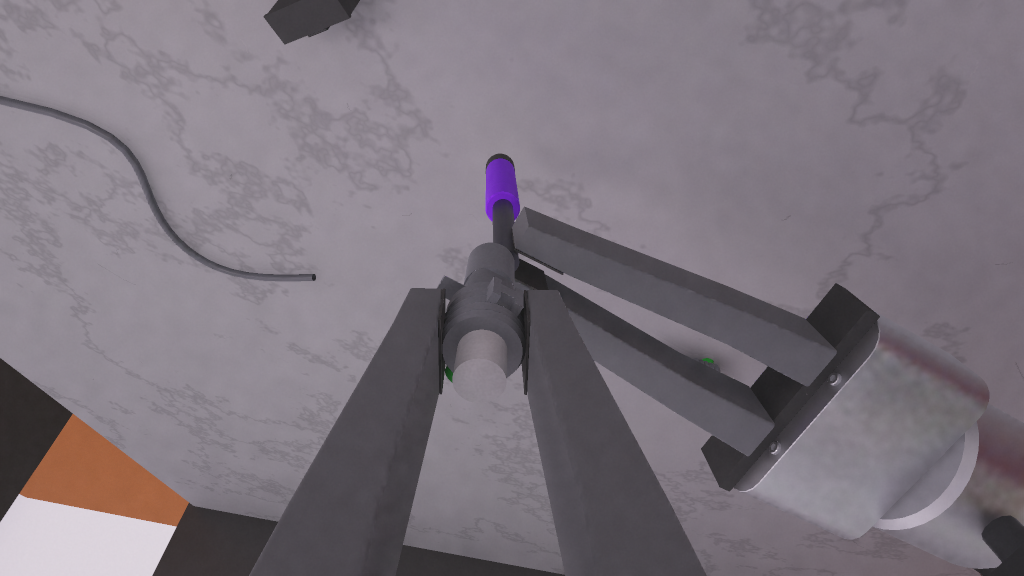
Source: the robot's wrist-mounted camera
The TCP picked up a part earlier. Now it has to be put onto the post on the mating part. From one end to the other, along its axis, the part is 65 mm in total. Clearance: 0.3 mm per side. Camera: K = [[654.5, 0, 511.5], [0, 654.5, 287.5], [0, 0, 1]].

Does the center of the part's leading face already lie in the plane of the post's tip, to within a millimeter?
Yes
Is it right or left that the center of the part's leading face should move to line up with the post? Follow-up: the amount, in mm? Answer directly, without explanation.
Right, 5 mm
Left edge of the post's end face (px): (493,262)
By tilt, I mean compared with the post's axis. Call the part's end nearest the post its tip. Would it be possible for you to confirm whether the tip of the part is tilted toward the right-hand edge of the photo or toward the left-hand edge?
It is tilted toward the right-hand edge.
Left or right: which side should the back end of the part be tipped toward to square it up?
Right
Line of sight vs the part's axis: 25°
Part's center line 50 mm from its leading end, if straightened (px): (491,337)
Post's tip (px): (506,262)
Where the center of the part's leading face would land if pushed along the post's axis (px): (491,262)
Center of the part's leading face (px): (491,263)
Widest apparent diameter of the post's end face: 26 px
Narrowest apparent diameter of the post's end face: 24 px
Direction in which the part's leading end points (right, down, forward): [0.01, -0.46, 0.89]
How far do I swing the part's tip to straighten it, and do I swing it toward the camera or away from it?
4°, away from the camera
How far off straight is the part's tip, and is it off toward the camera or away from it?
4°, toward the camera
